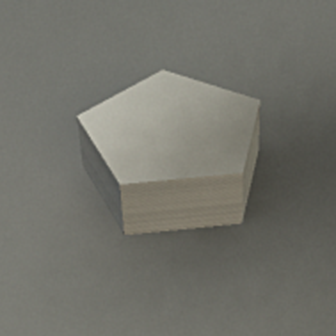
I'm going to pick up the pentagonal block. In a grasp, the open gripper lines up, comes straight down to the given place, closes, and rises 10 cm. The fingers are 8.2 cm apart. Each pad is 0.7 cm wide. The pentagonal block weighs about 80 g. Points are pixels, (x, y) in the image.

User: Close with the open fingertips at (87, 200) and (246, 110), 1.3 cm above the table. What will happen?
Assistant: It's held firmly, and lifts cleanly.
